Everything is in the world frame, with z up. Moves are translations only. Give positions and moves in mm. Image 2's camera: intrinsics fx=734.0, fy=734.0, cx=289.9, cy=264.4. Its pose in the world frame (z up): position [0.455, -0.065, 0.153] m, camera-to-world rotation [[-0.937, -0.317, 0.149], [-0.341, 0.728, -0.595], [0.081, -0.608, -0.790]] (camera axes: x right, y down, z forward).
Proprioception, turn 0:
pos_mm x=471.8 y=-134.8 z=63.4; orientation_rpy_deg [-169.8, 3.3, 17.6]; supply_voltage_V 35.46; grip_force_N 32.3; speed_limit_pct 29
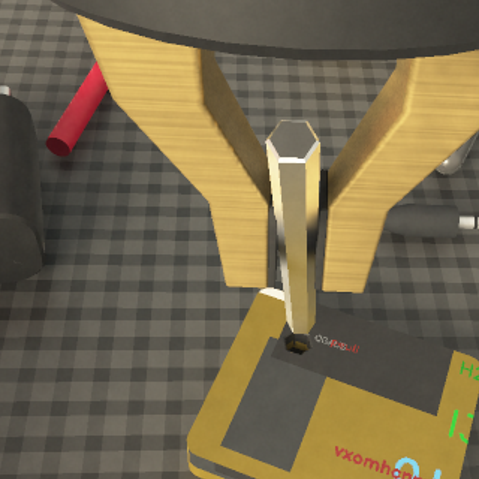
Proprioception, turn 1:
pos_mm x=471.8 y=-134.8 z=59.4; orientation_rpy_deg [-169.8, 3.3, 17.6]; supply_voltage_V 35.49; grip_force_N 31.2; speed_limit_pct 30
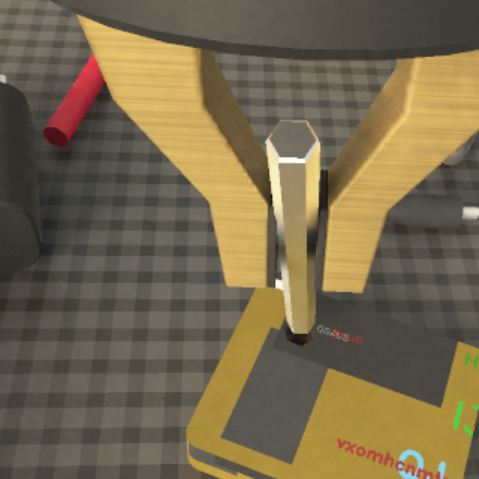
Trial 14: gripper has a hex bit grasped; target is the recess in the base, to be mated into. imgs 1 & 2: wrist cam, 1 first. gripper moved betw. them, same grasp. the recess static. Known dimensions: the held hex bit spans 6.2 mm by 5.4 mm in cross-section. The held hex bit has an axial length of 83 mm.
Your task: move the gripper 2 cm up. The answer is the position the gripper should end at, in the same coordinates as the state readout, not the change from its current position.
x=471.8 y=-134.8 z=79.4
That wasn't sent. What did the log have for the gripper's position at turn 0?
x=471.8 y=-134.8 z=63.4
